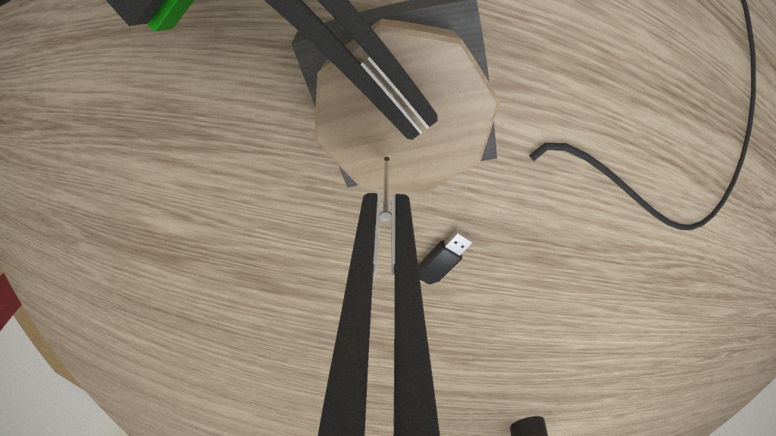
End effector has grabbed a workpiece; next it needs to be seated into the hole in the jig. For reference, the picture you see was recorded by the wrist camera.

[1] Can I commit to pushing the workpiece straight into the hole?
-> Yes. It's lined up and straight, so slide it straight in.

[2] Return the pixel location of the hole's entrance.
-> (386,158)

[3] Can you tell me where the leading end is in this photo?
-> (386,160)

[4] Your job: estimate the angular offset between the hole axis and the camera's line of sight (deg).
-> 31

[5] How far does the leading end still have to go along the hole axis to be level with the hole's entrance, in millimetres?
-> 1 mm

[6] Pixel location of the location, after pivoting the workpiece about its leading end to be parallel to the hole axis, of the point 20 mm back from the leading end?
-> (385,186)

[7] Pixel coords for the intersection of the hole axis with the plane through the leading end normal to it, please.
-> (386,160)

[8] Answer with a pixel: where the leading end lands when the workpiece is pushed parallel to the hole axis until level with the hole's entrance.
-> (386,158)
